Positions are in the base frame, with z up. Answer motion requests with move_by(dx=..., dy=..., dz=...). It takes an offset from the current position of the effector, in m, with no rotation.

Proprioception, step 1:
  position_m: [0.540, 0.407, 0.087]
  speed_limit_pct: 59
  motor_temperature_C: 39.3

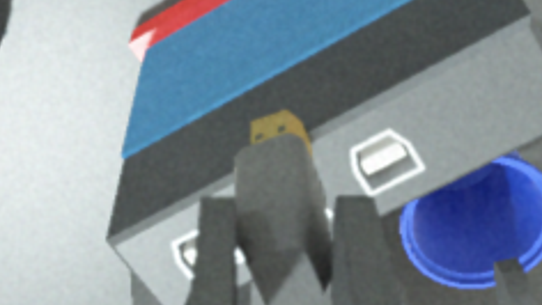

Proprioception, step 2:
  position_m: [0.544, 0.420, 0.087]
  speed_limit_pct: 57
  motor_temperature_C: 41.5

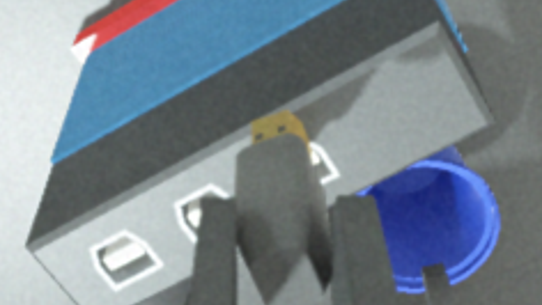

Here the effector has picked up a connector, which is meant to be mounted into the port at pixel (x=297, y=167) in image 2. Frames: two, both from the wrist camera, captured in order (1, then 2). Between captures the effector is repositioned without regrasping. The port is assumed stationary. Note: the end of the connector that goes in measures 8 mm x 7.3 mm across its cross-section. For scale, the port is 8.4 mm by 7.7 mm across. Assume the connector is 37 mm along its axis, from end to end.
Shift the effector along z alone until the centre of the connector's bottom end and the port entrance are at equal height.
move_by(dx=0.000, dy=0.000, dz=0.000)

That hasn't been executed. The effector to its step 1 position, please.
move_by(dx=-0.004, dy=-0.013, dz=0.000)
